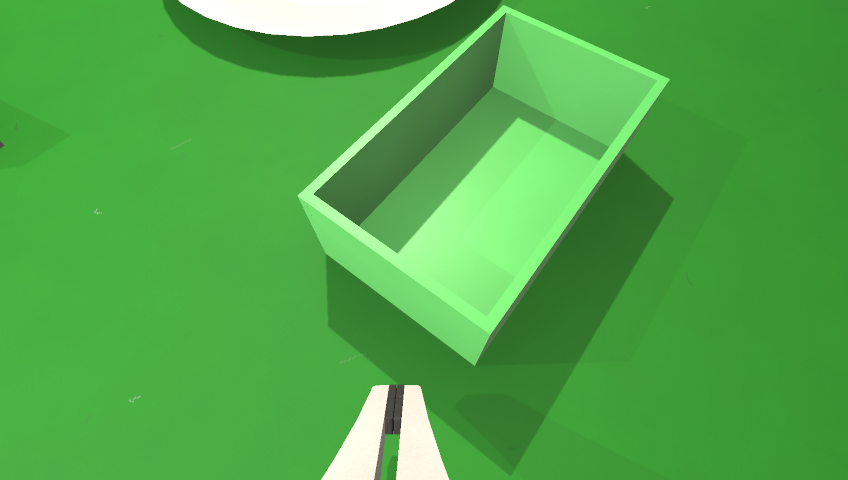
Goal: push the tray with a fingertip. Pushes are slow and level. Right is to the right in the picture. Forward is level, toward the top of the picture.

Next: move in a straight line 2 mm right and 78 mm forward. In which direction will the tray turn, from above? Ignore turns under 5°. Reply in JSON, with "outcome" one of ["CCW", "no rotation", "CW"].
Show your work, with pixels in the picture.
The push goes from [397, 391] to [406, 198].
In the picture, it goes mostly up.
The center of mass is at [488, 178]. Projected to the push's height, it's at [490, 169].
The push's line passes left of the center of mass.
Pushing up, left of the center of mass, turns it clockwise.
Answer: {"outcome": "CW"}

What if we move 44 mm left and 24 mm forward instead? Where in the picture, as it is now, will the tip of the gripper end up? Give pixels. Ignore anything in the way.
[278, 322]

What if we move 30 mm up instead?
[390, 376]

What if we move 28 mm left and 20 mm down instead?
[327, 399]
